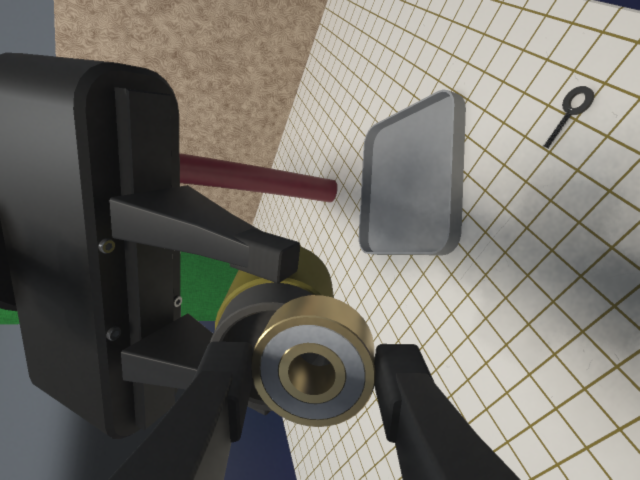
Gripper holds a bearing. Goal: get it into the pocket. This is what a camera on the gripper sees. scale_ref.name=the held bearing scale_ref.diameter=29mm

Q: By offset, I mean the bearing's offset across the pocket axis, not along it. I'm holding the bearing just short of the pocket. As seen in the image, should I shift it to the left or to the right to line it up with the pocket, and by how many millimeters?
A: To the left, 12.0 mm
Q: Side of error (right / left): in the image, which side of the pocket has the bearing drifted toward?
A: Right
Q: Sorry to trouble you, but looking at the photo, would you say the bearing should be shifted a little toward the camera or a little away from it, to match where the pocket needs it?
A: away
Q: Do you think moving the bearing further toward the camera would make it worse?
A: Yes
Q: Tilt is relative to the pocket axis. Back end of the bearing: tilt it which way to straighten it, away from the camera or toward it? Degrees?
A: Away from the camera, 3°
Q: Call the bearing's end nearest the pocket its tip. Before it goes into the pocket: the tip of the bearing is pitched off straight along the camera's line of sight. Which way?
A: Away from the lens
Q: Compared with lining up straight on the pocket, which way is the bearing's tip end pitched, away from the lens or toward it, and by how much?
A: Away from the lens, 3°
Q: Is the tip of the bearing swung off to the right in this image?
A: Yes.
